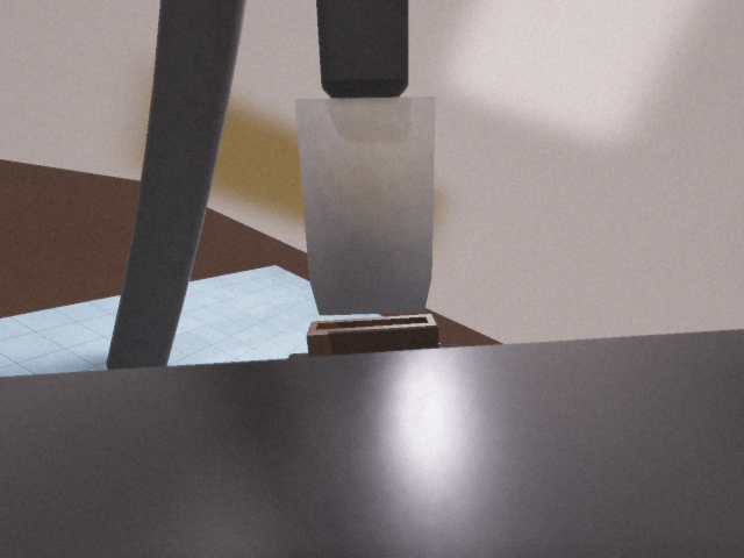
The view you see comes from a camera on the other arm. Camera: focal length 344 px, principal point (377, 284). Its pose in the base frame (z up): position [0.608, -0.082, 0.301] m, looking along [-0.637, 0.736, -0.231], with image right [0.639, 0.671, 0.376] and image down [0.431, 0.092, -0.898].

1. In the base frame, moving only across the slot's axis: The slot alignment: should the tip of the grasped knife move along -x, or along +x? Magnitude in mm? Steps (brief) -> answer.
Move right ≈ -0.1 mm, along [0.60, 0.68, 0.42]
Move farther from the camera ≈ 8.3 mm, along [-0.76, 0.65, 0.02]
x: -0.1 × 0.6 + 8.3 × -0.76 = -6.4 mm
Answer: -x, 6.4 mm
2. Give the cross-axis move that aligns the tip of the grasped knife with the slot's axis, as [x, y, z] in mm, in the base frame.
[-6.3, 5.4, 0.1]
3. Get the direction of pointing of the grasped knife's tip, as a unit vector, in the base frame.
[0.26, 0.31, -0.92]
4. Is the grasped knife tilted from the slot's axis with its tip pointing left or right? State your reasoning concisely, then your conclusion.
Tip at (371, 313)
50 mm back along its center line: (363, 48)
If it were straight, that would be at (356, 47)
The difference has a component of 7.8 px right
At about 5.66 px/mm, that's 7.8 / 5.66 = 1.4 mm
Its rear end leans asin(1.4 / 50) = 2° that way, so its tip points left
Answer: left
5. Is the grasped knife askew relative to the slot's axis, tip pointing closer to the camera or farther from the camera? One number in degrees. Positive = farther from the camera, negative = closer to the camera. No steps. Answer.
-1
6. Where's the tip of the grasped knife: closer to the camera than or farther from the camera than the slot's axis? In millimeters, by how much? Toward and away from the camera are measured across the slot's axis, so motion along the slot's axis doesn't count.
closer, 8.3 mm
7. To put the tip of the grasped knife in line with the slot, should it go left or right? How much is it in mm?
left, 0.1 mm
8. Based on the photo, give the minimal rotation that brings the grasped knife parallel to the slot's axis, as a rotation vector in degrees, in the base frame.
[2, -1, 0]
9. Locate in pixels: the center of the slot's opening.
(372, 323)
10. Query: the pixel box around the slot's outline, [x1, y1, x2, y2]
[315, 316, 428, 329]
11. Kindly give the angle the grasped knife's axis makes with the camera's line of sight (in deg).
69 degrees
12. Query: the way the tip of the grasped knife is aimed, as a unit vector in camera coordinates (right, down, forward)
[0.02, 0.96, 0.27]
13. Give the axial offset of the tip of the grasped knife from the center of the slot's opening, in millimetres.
5.8 mm
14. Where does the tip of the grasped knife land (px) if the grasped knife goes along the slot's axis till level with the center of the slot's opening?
(373, 337)
